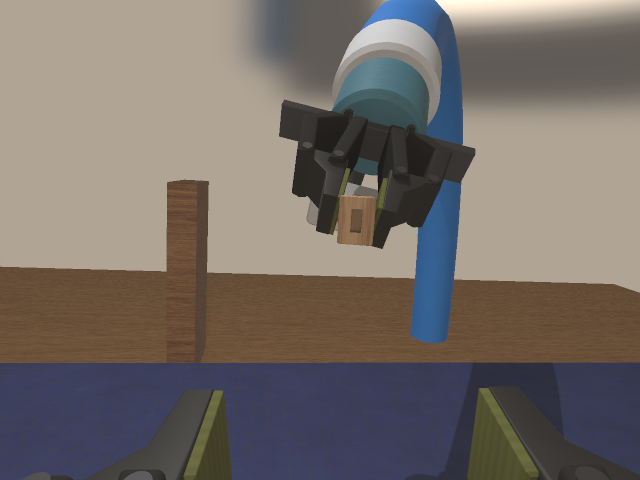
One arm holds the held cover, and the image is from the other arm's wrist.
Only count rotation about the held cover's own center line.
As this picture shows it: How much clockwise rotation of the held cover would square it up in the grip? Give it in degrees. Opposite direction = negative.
11

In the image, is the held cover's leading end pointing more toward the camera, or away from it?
Toward
